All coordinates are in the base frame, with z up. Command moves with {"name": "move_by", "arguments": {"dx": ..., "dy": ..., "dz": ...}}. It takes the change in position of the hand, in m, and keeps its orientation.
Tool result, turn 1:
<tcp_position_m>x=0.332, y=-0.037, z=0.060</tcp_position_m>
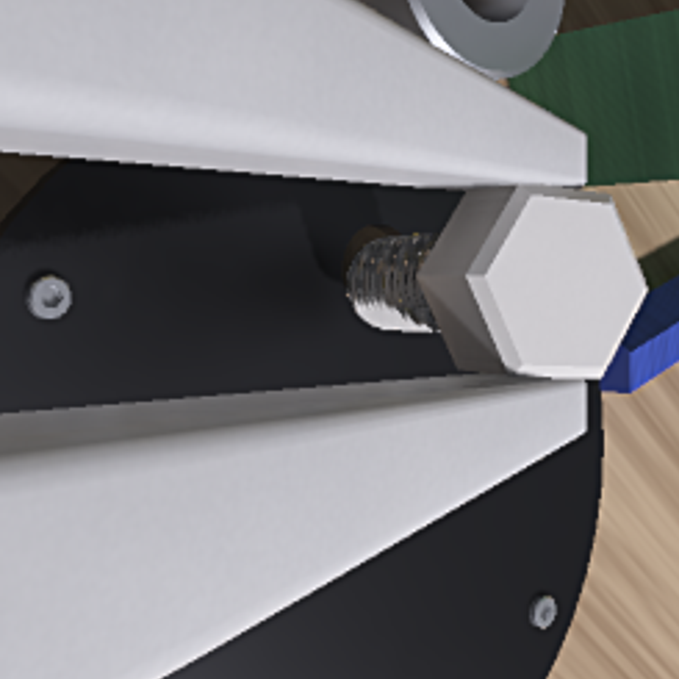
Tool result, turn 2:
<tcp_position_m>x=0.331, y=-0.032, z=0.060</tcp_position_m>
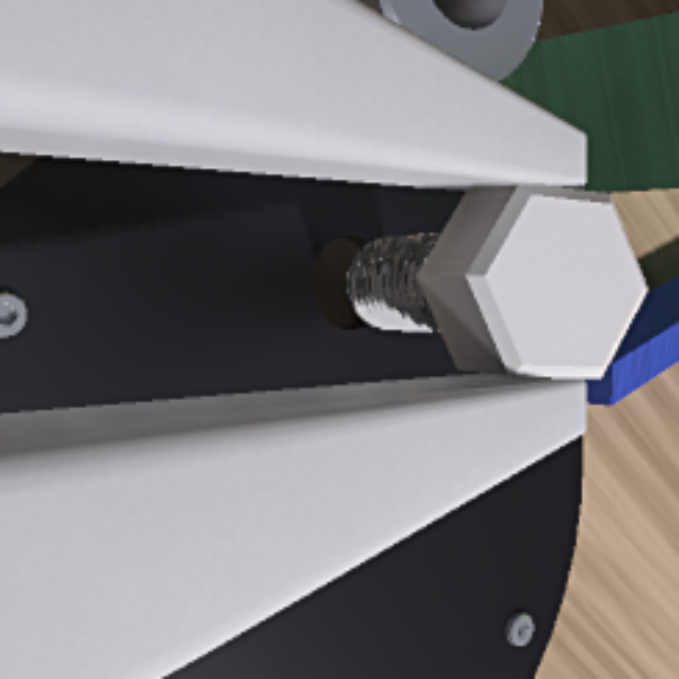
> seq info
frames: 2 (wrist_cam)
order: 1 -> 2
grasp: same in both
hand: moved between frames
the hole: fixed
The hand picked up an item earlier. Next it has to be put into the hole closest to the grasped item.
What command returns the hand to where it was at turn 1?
{"name": "move_by", "arguments": {"dx": 0.001, "dy": -0.005, "dz": 0.000}}
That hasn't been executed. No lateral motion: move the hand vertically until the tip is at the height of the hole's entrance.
{"name": "move_by", "arguments": {"dx": 0.000, "dy": 0.000, "dz": -0.008}}
